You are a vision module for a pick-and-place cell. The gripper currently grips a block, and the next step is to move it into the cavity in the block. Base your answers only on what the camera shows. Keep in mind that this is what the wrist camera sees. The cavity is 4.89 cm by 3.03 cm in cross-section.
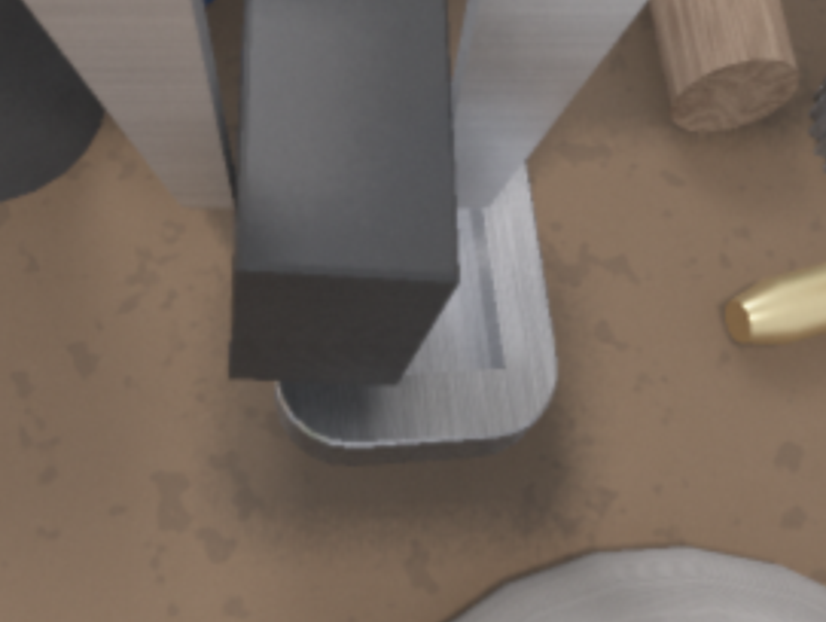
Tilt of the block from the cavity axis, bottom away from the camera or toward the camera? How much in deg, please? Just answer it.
Toward, 1°

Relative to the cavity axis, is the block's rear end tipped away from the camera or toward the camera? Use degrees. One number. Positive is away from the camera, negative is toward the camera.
1

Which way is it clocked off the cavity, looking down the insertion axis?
Clockwise

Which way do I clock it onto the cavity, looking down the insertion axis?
Counterclockwise

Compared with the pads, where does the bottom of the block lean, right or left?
Left

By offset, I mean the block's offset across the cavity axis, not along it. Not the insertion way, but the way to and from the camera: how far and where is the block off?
9.6 mm too close to the camera

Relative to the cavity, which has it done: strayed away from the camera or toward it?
toward

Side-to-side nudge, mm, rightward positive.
13.3 mm

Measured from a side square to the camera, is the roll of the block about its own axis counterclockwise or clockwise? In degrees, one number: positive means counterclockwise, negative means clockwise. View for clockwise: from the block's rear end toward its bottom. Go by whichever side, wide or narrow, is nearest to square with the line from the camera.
12

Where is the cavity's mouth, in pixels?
x=397, y=237

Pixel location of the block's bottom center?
x=313, y=251

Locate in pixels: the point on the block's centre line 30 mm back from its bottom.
x=340, y=144

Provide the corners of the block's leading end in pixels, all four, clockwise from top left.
x=241, y=128, x=385, y=139, x=390, y=383, x=232, y=376

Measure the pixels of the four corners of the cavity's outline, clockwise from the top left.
x=298, y=116, x=469, y=108, x=505, y=368, x=319, y=380

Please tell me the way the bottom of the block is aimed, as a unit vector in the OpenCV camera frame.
[-0.13, 0.30, 0.94]

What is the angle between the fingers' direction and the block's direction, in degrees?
8°

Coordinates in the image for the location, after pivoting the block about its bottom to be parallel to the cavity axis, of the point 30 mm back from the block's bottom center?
x=317, y=144

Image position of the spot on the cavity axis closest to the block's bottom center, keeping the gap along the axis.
x=404, y=209

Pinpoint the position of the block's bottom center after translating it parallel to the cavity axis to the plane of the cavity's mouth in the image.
x=312, y=278
